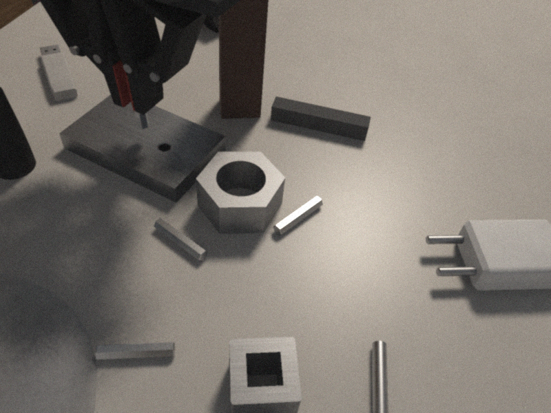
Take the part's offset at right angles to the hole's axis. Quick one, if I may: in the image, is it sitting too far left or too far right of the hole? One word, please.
left

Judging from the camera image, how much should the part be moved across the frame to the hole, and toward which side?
9 mm toward the right

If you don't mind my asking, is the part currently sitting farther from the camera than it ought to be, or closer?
farther

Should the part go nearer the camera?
Yes

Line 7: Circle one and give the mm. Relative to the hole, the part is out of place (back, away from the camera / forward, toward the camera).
Back, away from the camera, 8 mm
